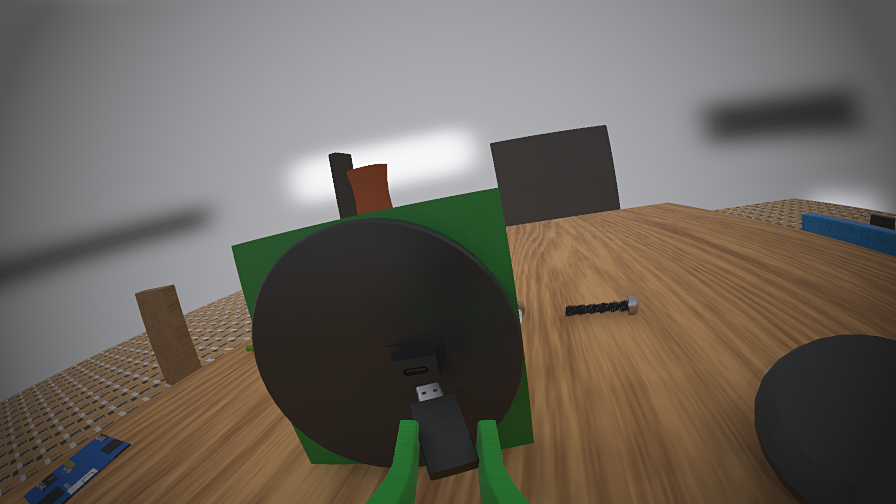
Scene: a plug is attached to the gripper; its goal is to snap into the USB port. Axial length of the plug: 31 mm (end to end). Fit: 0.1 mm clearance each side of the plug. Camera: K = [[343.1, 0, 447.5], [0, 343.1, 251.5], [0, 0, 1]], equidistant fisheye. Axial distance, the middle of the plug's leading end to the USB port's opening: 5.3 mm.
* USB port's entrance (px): (415, 371)
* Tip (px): (427, 386)
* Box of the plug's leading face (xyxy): [415, 381, 440, 390]
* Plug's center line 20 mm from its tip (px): (443, 437)
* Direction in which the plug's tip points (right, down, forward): [-0.27, -0.47, 0.84]
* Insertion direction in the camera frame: [0.01, -0.16, 0.99]
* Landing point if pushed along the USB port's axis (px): (428, 378)

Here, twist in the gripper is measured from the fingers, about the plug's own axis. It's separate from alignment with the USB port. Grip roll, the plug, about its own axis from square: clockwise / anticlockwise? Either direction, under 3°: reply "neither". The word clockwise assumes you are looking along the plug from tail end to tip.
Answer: Anticlockwise

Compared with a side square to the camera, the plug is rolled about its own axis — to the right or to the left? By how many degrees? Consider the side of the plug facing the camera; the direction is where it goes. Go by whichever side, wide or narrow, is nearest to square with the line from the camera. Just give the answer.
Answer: Right, 3°

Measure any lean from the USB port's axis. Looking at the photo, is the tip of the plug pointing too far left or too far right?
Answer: It's pointing too far left.

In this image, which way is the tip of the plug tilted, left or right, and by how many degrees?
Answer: Left, 19 degrees

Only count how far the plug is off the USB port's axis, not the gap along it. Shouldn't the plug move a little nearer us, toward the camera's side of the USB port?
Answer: Yes

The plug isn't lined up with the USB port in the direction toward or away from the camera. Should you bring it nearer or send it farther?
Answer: Nearer

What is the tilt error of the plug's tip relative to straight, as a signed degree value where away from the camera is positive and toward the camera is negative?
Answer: -17°

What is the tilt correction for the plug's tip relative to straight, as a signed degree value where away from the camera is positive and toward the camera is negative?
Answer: +17°

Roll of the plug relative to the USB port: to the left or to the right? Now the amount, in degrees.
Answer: Right, 3°
